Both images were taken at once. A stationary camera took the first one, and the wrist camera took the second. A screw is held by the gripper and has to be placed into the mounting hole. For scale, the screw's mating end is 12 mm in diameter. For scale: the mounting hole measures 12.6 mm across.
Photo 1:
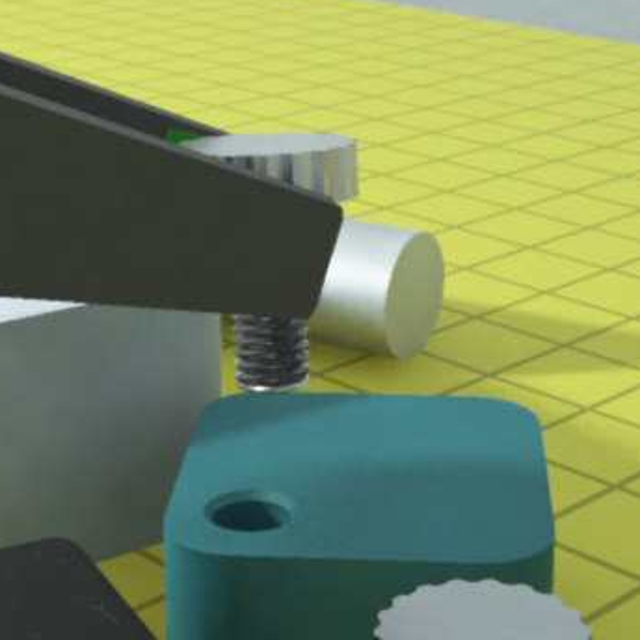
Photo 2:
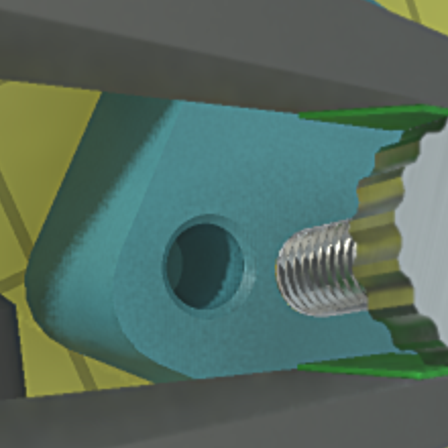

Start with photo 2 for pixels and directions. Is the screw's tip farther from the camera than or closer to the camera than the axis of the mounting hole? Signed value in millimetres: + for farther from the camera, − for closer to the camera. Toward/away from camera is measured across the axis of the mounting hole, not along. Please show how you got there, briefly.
Photo 2: leading end at (311, 273), mounting hole at (210, 266)
Photo 1: leading end at (272, 384), mounting hole at (251, 510)
Let g be the gap along the axis, d the offset away from photo 2's camera, and s the offset downward in photo 2
s ≈ 0.4 mm
In photo 2 it looks 13.1 mm out along the axis: 0.48 g + 0.88 d = 13.1
In photo 1 it looks 19.2 mm out along the axis: 0.9 g + 0.11 d - 0.42 s = 19.2
Solving: g = 21.1 mm, d = 3.4 mm
Answer: 3.4
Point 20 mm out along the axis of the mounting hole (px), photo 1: (251, 392)
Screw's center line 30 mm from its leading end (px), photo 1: (264, 193)
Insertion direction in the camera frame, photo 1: [-0.01, 0.96, 0.27]
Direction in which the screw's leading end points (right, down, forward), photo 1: [0.03, 0.99, 0.15]
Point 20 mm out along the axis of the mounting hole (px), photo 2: (284, 269)
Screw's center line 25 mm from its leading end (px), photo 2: (427, 251)
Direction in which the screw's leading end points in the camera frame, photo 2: [-0.65, 0.12, 0.75]
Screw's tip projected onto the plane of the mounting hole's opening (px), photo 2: (231, 270)
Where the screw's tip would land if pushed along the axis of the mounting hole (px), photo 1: (273, 508)
